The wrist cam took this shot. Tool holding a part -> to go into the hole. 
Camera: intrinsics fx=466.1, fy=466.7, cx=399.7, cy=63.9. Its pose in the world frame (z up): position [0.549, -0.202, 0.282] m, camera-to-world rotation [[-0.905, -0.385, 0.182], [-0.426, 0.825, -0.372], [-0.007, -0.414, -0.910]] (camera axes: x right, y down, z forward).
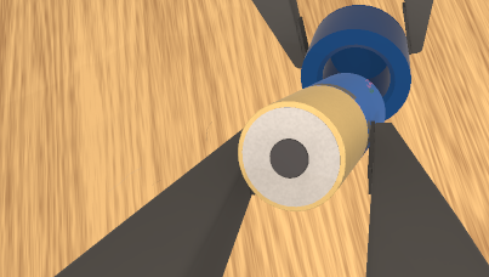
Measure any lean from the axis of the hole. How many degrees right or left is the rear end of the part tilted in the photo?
13° left.
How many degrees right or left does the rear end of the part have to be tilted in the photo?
13° right.
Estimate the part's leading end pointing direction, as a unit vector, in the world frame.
[0.09, -0.52, -0.85]
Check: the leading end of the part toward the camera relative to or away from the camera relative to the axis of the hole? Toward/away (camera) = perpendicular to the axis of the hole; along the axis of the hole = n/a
Toward
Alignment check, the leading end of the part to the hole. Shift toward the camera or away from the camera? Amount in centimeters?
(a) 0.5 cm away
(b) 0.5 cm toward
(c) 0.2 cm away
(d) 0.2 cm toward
a
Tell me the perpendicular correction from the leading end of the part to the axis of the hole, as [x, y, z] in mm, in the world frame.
[-2.0, 3.0, -4.2]
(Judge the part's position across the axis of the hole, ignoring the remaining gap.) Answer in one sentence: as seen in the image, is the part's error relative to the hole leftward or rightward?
Its error is leftward.
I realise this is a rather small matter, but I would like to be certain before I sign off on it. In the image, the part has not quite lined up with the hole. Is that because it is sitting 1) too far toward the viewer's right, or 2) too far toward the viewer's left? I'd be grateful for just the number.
2
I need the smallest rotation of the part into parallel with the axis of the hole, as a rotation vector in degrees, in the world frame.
[-14, -14, 7]
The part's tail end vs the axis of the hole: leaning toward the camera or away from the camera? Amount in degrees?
Toward, 17°
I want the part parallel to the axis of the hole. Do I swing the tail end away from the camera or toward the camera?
Away
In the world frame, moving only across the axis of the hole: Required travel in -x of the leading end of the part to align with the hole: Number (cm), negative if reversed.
0.2
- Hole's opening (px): [356, 80]
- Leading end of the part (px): [347, 111]
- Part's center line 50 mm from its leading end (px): [290, 157]
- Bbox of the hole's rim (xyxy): [321, 49, 390, 110]
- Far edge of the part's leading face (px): [339, 147]
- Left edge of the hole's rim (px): [322, 75]
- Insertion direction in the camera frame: [-0.02, -0.43, 0.90]
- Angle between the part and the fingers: 21°
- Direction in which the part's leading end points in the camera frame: [0.15, -0.11, 0.98]
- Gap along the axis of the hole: 3.3 cm
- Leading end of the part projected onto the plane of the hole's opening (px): [354, 68]
